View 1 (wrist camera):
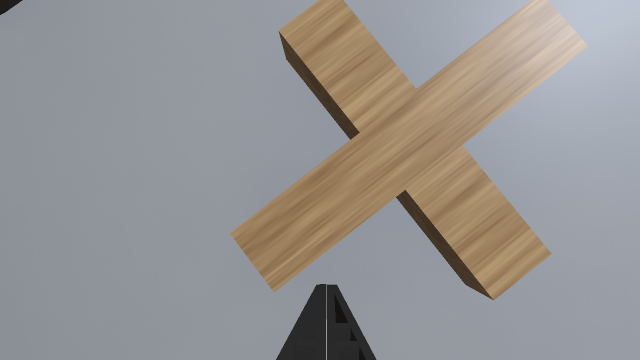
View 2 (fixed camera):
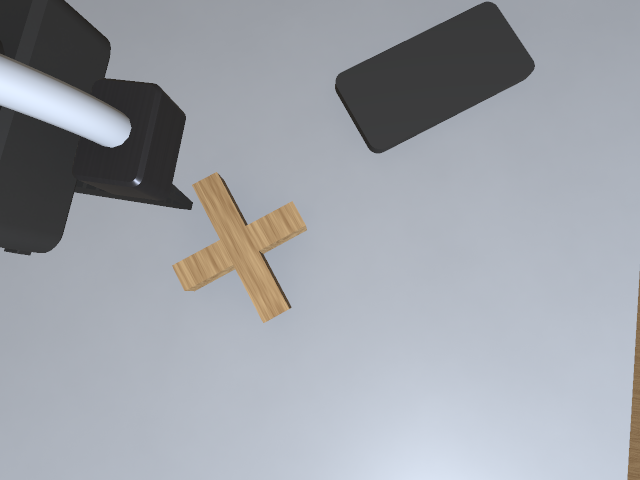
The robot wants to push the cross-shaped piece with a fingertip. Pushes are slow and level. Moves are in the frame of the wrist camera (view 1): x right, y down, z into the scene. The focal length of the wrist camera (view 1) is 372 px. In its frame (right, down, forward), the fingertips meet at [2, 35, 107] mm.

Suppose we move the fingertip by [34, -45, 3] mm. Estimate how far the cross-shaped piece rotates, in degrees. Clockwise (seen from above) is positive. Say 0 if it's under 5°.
-15

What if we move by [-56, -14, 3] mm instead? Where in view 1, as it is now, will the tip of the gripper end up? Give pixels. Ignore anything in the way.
[137, 249]

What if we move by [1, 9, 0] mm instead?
[330, 334]

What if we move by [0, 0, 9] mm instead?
[326, 292]

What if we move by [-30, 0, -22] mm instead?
[195, 332]

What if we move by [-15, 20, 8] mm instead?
[278, 358]

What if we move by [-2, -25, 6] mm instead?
[319, 214]
